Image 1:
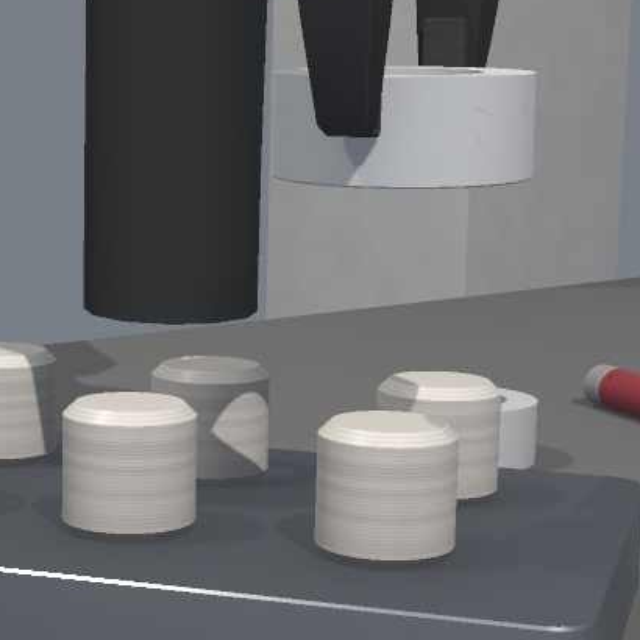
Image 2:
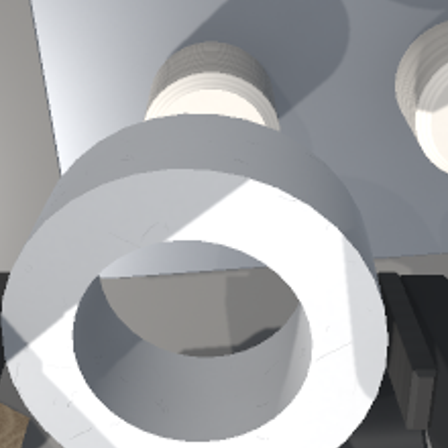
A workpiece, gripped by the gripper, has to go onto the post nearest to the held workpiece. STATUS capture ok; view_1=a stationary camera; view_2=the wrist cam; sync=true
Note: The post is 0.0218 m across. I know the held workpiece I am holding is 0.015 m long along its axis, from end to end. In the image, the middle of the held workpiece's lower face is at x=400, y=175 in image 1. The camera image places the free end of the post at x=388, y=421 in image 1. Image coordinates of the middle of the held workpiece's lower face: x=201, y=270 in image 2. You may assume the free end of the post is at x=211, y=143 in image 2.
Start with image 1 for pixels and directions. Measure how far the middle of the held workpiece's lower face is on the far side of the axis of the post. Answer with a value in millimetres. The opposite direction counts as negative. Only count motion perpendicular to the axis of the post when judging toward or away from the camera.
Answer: -1
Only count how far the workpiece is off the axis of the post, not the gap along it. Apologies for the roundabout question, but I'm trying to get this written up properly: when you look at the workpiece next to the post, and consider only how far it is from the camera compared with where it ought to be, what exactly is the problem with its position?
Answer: It's too close to the camera
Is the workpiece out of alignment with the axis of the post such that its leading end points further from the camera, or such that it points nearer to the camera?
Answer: further
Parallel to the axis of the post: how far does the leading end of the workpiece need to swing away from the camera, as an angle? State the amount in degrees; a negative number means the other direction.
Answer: -3
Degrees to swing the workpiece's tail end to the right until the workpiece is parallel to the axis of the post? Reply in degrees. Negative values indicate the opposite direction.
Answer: +1
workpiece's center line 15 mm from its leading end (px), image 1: x=402, y=74
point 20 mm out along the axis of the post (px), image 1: x=392, y=292
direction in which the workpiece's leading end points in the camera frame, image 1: [0.00, 0.98, 0.21]
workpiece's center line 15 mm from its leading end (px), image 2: x=191, y=344
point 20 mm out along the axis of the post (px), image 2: x=210, y=198
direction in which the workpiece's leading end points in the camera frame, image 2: [0.08, -0.41, 0.91]
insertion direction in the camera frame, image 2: [0.03, -0.41, 0.91]
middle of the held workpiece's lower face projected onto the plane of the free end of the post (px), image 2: x=205, y=148
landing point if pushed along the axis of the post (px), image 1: x=391, y=422
